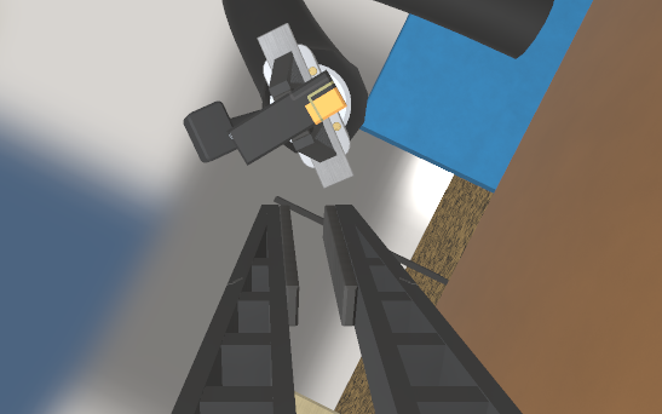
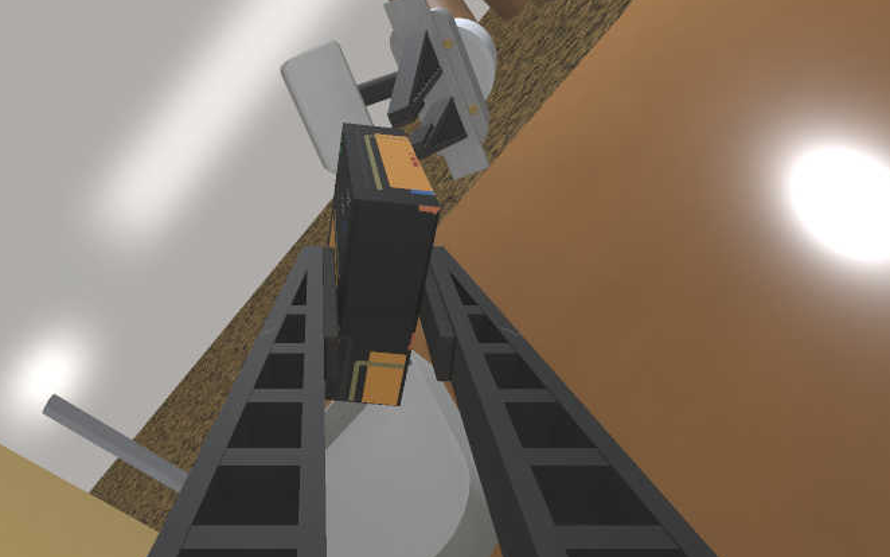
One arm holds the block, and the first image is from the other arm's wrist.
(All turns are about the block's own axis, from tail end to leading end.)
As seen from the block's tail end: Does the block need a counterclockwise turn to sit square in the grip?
yes
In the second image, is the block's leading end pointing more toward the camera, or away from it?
away
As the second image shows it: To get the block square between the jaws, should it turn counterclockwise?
yes
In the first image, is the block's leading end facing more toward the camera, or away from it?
toward
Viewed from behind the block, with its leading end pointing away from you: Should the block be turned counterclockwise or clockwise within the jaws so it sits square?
counterclockwise
